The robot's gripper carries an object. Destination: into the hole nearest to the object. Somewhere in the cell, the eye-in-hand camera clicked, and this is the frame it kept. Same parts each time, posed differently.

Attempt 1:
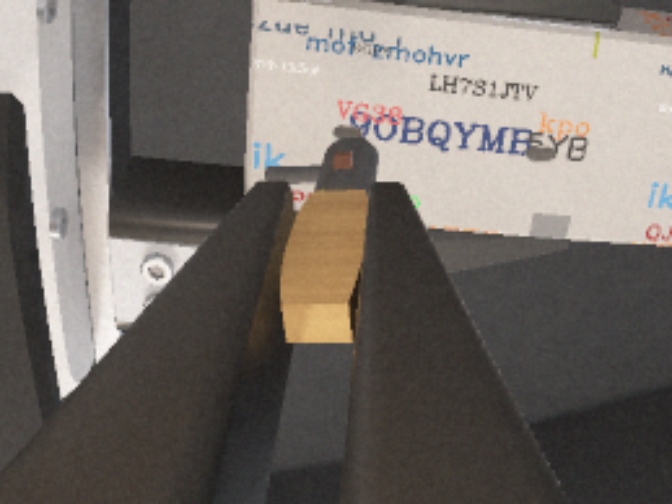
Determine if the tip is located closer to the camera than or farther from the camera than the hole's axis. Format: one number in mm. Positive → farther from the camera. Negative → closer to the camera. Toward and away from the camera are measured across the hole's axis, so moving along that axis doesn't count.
-3.5
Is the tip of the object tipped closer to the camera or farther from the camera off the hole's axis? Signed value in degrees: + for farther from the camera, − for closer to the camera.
+4
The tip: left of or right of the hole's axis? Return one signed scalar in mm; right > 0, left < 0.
+1.2
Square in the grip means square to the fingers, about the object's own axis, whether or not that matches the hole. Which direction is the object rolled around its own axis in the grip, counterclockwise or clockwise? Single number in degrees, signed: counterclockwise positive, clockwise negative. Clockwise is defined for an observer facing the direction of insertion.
+3
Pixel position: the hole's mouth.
[348, 133]
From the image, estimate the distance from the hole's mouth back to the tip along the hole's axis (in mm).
10.4

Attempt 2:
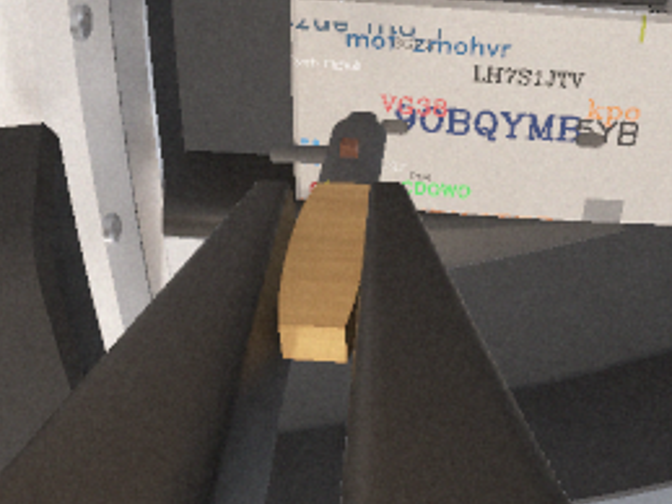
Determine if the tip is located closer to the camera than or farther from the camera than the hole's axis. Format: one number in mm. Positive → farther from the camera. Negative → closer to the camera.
-5.7
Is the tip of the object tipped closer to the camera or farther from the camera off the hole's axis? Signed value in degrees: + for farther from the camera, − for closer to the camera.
+2
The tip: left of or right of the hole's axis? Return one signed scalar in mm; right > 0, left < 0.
-4.6
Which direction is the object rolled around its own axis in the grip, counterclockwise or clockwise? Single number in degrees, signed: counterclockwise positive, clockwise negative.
0
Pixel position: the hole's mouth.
[394, 127]
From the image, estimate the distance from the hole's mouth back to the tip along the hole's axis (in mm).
10.0

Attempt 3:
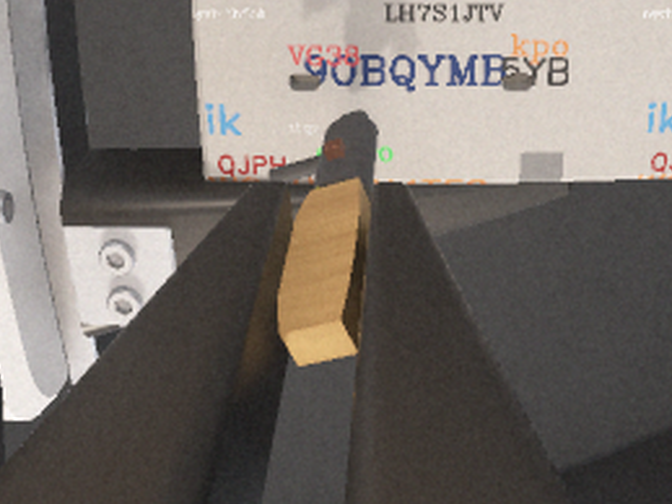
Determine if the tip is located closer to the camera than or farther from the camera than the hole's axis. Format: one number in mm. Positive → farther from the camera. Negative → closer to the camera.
+1.8
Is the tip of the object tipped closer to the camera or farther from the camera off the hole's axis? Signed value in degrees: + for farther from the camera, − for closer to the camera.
-8
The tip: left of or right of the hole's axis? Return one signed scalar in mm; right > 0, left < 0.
+8.1
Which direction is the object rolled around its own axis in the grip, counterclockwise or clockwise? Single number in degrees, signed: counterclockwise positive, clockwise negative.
+19
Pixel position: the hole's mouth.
[304, 82]
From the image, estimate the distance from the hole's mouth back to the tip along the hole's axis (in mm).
2.7
